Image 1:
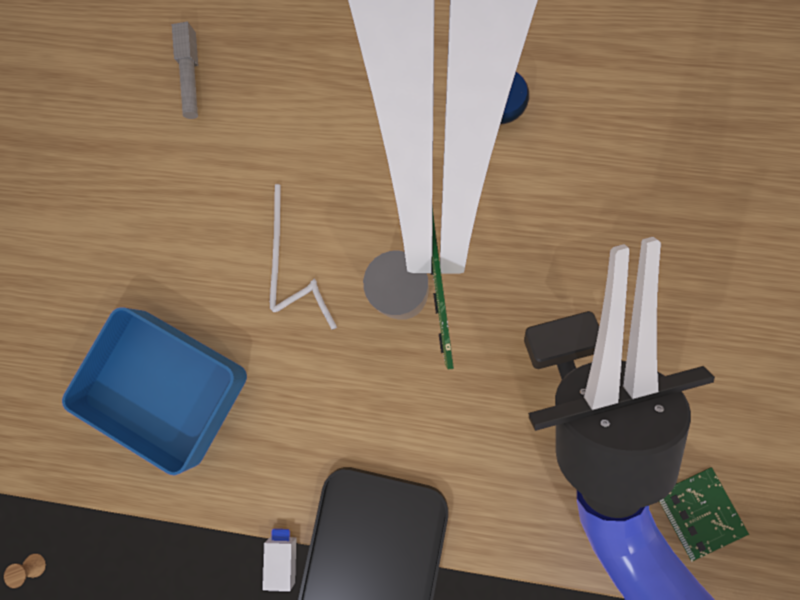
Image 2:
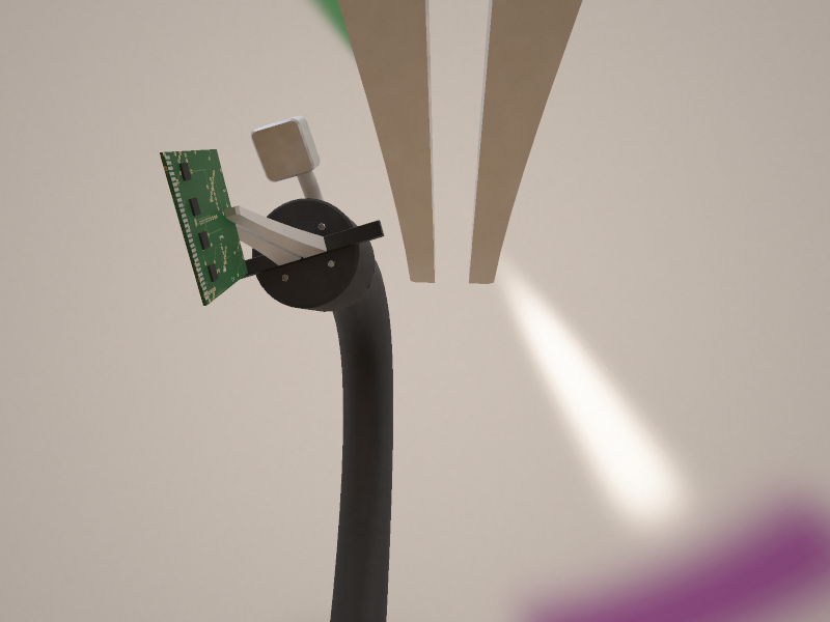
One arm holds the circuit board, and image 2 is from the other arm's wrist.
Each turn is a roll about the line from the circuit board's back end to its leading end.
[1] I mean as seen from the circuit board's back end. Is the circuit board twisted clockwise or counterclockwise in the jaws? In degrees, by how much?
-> 9° counterclockwise
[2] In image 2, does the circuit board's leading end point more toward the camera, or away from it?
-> Toward
